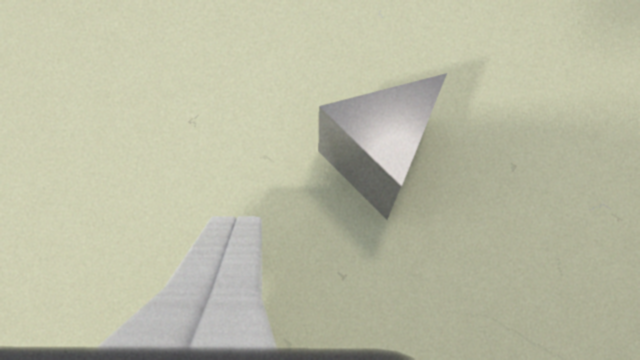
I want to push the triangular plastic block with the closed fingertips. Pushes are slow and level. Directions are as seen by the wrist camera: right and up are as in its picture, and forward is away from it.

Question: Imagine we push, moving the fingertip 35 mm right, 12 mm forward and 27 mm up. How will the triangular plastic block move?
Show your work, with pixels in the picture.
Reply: The push goes from (237, 222) to (362, 128).
In the picture, it goes mostly right.
The center of mass is at (383, 142).
The push's line passes above the center of mass.
Pushing right, above the center of mass, turns it clockwise.
Answer: It slides, and turns clockwise by about 20° (seen from above).
